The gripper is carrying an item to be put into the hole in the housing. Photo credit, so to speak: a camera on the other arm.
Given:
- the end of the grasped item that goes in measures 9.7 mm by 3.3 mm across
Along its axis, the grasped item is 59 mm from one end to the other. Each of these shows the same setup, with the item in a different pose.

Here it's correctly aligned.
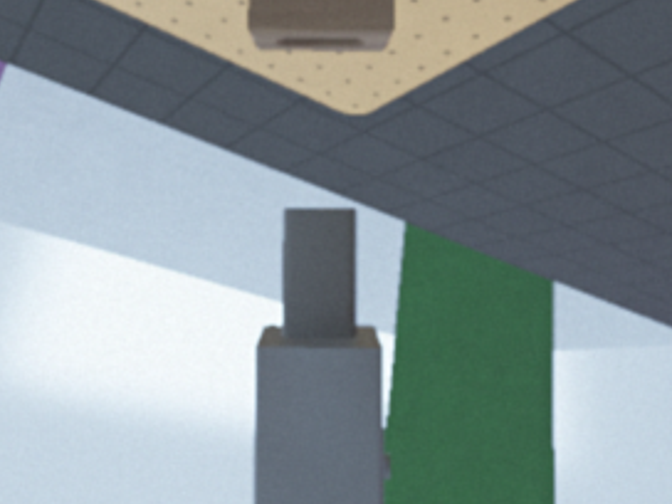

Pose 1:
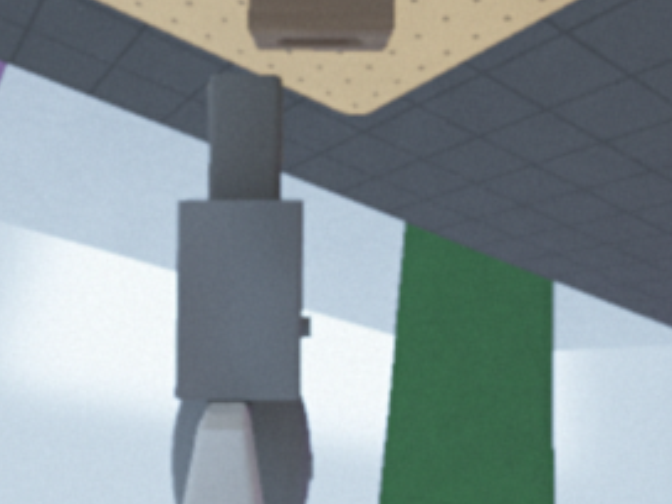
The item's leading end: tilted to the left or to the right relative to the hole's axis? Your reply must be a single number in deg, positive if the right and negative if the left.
0

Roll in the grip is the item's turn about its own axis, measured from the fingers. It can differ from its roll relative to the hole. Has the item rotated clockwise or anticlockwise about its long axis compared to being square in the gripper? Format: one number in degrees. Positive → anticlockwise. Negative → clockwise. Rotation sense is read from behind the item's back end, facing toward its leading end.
0

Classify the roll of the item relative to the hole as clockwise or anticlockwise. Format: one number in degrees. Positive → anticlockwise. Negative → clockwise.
-1

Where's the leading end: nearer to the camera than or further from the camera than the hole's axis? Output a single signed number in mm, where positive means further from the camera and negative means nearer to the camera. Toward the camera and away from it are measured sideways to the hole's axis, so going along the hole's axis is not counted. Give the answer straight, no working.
1.0

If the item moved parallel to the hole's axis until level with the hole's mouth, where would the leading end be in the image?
[246, 43]

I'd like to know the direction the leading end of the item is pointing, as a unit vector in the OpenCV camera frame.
[0.01, -1.00, 0.06]

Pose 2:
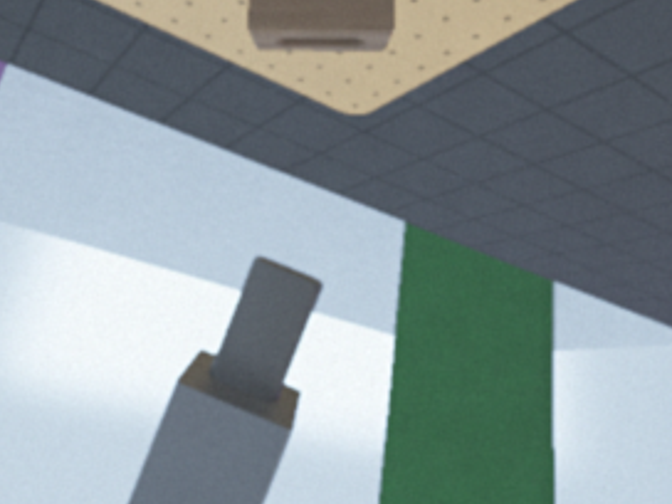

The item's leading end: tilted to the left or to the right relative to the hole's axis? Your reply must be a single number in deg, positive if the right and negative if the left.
21

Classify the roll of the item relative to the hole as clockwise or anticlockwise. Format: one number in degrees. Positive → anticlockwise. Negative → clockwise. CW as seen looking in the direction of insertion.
2

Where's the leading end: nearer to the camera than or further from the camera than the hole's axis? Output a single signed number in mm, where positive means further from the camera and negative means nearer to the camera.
-0.4

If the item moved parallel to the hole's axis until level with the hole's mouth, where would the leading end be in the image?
[291, 41]

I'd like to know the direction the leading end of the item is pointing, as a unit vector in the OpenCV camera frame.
[0.37, -0.93, -0.03]

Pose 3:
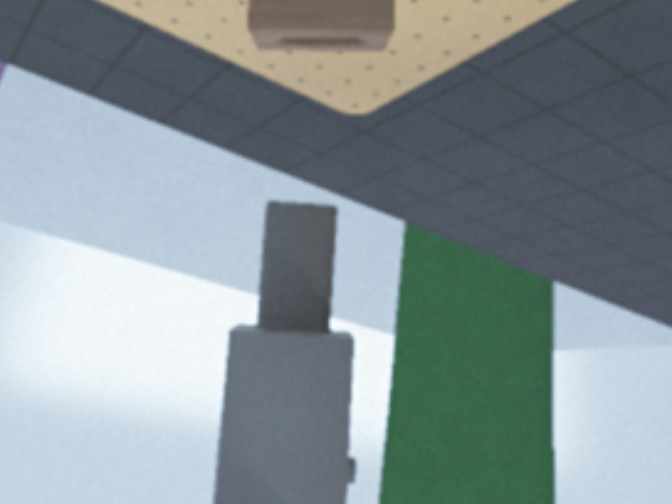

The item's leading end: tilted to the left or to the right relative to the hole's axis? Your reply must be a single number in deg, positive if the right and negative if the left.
4

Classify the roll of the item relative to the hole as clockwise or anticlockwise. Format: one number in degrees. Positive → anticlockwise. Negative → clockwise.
-1

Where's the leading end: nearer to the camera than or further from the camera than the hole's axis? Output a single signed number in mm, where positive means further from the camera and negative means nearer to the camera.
2.1

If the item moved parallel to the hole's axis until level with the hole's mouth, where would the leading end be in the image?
[303, 46]

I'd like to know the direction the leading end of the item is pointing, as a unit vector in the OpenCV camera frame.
[0.07, -0.98, 0.19]

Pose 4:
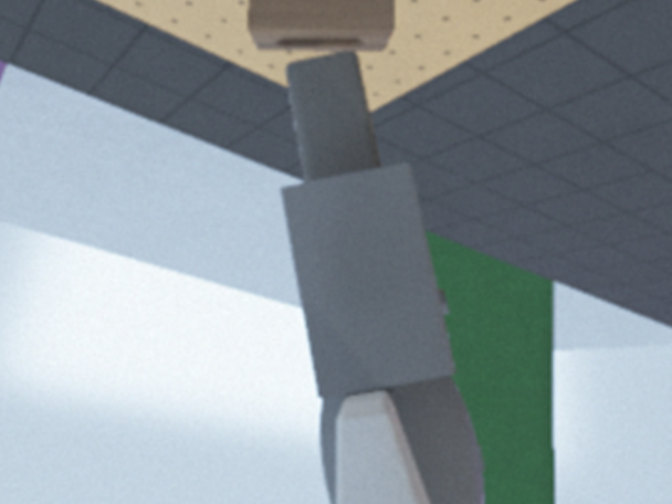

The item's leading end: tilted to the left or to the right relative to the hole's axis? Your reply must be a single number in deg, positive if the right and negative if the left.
-11

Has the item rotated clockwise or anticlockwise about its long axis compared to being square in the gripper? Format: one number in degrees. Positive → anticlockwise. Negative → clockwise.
-10

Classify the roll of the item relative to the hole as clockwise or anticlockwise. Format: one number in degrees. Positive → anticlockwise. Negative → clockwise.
2

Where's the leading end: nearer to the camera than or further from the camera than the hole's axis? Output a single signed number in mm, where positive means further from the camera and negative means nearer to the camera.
-1.5

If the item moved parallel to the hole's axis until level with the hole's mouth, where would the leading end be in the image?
[320, 40]

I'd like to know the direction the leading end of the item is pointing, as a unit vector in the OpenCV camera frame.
[-0.18, -0.96, 0.19]
